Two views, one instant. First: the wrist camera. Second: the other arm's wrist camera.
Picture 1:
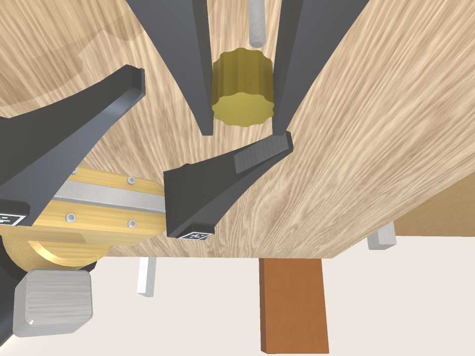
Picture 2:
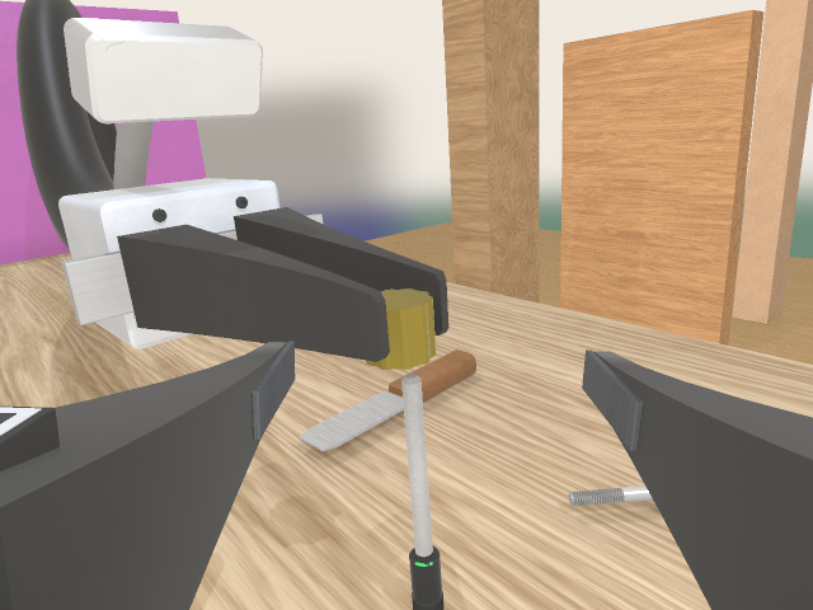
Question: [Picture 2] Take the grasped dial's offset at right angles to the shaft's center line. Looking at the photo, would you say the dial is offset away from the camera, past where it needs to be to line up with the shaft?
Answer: No
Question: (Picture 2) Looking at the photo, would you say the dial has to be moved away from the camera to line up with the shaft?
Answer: Yes
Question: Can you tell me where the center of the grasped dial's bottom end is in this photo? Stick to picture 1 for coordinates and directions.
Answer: (242, 68)
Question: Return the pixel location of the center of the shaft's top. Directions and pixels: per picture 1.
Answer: (257, 44)
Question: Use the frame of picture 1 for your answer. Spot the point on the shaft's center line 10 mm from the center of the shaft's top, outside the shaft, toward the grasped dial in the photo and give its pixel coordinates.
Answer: (258, 69)
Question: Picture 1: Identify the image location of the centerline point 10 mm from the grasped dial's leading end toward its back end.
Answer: (243, 94)
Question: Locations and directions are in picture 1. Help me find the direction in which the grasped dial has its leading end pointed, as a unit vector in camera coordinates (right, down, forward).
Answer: [0.00, -0.93, 0.38]
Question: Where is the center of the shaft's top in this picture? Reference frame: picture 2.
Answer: (411, 375)
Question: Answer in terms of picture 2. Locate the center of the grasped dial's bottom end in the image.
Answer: (399, 355)
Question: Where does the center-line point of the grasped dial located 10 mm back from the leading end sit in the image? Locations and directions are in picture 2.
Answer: (397, 321)
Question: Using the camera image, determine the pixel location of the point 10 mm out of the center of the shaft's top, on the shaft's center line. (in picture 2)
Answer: (408, 343)
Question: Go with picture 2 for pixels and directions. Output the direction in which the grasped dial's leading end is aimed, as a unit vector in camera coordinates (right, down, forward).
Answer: [0.07, 0.95, 0.30]
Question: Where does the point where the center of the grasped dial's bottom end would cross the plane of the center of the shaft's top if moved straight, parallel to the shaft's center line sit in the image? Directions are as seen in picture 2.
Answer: (402, 383)
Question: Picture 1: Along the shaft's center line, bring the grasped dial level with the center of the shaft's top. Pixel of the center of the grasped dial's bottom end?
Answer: (242, 48)
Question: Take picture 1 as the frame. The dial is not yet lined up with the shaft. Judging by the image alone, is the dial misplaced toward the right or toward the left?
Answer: Toward the left
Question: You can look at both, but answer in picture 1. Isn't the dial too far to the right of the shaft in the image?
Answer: No
